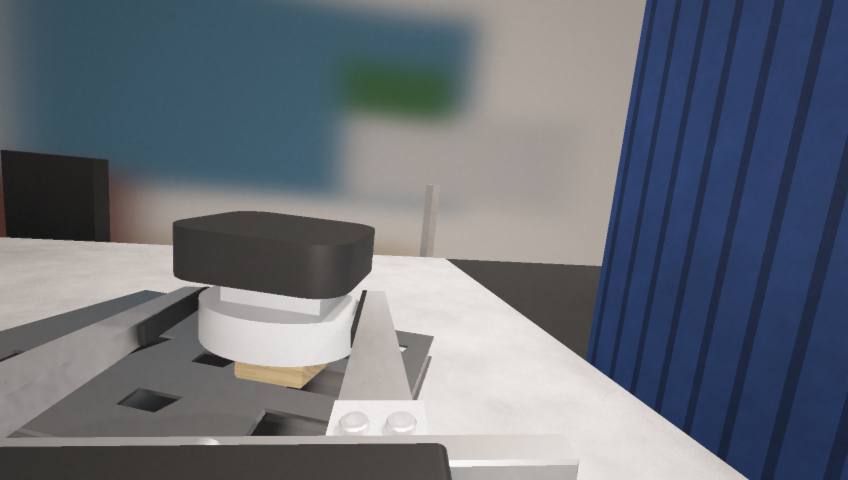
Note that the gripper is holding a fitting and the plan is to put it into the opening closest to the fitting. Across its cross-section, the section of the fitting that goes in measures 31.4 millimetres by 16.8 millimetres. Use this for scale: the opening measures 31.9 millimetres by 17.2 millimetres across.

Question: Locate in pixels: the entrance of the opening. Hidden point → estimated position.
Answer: (289,430)
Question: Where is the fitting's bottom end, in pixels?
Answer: (279,371)
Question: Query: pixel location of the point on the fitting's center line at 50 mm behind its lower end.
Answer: (284,243)
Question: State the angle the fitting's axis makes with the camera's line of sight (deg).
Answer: 60°
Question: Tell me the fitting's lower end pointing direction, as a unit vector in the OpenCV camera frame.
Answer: [-0.11, 0.98, 0.18]
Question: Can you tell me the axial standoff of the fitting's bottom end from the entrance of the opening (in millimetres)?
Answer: 23 mm
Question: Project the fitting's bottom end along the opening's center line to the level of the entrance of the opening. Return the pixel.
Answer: (277,427)
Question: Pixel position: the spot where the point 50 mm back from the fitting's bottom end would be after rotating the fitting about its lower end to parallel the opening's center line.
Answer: (284,241)
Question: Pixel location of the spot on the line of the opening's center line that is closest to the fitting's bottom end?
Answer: (292,373)
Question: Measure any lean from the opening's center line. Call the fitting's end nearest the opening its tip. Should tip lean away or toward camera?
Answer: toward
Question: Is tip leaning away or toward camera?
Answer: away
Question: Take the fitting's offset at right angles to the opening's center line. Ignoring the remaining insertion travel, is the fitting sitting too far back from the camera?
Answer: Yes.
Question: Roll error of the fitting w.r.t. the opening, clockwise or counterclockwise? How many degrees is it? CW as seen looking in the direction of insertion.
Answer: Counterclockwise, 4°
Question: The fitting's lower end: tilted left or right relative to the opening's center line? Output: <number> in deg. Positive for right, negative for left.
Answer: 0
